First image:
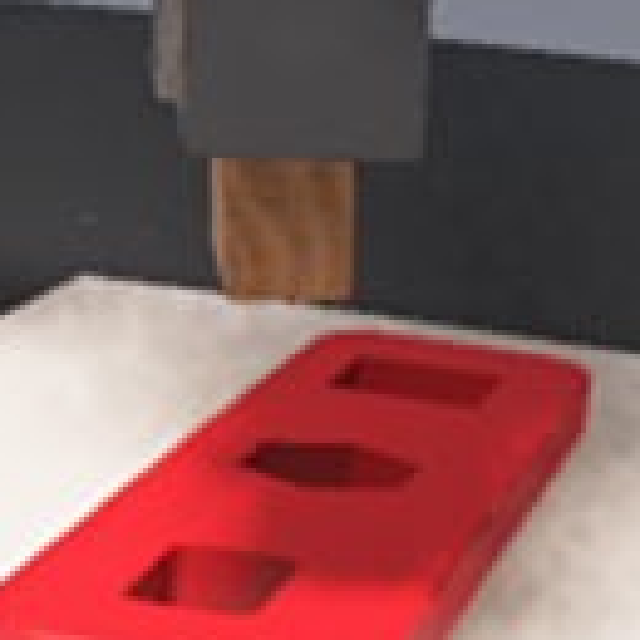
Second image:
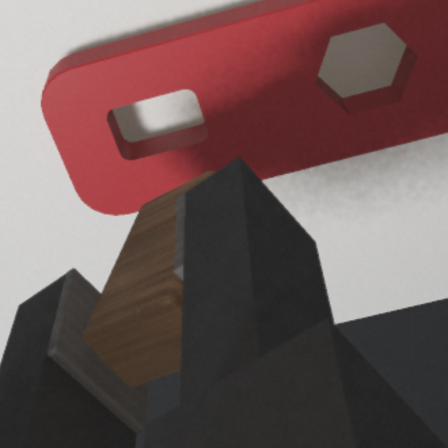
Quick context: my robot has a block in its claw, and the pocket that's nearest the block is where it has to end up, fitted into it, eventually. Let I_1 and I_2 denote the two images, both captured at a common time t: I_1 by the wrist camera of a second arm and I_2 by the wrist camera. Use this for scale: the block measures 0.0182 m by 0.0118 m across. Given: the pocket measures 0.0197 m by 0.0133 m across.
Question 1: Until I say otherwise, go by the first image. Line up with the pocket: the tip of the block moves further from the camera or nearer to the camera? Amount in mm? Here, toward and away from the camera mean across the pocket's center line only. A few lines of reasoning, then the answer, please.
The first image: tip at [280, 259], pocket at [213, 579]
The second image: tip at [195, 211], pocket at [157, 125]
Let g be the gap along the axis, d the offset away from the first image's camera, and s the offset to the right in the first image
s ≈ 3.8 mm
In the first image it looks 30.5 mm out along the axis: 0.95 g + 0.31 d = 30.5
In the second image it looks 7.4 mm across the axis (right is positive): 0.82 d + 0.57 s = 7.4
Solving: g = 30.0 mm, d = 6.4 mm
Answer: 6.4 mm nearer

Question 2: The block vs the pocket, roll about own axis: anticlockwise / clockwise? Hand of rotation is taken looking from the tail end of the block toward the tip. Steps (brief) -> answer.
Across its tip, its midline runs from [217, 261] to [342, 256]
Matched to the pocket, that would run from [220, 251] to [340, 267]
So it's rolled about 22° anticlockwise
Answer: Anticlockwise

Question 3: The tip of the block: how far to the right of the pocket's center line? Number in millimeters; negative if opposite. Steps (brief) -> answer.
Tip at [280, 259], pocket at [213, 579]
Gap along the axis ≈ 30.1 mm
Pushed straight in, it lands at [253, 561]
Its miss has a component of 39.3 px to the right
Scale that way ≈ 10.4 px/mm
Offset = 39.3 / 10.4 = 3.8 mm
Answer: 3.8

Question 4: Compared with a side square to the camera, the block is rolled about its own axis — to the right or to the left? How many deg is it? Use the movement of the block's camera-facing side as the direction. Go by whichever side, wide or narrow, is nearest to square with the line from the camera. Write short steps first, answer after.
Across its tip, its midline runs from [217, 261] to [342, 256]
Square to the camera, that would run from [217, 258] to [342, 259]
So it's rolled about 6° to the right
Answer: 6 degrees right

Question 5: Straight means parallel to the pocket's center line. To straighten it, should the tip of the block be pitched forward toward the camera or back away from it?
The tip should be pitched forward toward the camera.

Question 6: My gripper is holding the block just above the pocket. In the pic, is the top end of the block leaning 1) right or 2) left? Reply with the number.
2

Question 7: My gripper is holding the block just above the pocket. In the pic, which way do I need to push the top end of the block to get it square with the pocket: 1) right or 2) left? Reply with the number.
1

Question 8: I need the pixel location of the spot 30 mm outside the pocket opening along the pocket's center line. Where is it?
[238, 269]

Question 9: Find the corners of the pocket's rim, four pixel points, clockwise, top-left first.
[113, 597], [177, 540], [307, 561], [251, 621]

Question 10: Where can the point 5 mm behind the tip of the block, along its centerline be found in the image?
[280, 210]

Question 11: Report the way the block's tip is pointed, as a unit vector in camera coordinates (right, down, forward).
[-0.01, 0.82, 0.57]

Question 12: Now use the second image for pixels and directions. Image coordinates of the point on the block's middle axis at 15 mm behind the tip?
[173, 273]

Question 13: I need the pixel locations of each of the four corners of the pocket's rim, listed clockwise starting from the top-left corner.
[103, 111], [193, 87], [210, 139], [123, 162]

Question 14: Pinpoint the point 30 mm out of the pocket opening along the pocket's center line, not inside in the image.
[153, 212]

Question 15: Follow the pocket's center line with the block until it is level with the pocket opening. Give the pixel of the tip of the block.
[192, 125]

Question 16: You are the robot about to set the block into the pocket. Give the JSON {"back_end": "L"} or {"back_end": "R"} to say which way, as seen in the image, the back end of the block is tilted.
{"back_end": "L"}
